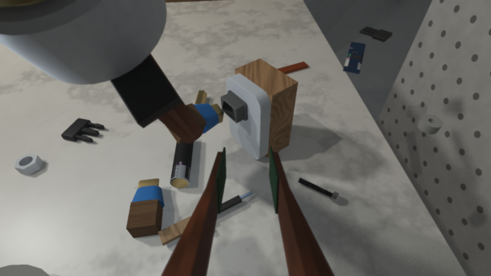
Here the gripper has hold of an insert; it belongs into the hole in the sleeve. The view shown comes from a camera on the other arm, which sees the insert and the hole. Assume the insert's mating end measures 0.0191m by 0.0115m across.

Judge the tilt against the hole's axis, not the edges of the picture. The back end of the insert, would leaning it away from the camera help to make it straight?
Yes
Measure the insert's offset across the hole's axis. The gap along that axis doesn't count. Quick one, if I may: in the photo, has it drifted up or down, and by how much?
Up, 3 mm
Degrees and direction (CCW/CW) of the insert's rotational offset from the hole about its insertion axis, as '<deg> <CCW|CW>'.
20 CW
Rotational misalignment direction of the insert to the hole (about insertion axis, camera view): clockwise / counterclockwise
clockwise
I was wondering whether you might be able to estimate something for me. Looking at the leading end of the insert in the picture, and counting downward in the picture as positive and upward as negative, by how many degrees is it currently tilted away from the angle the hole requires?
+5°
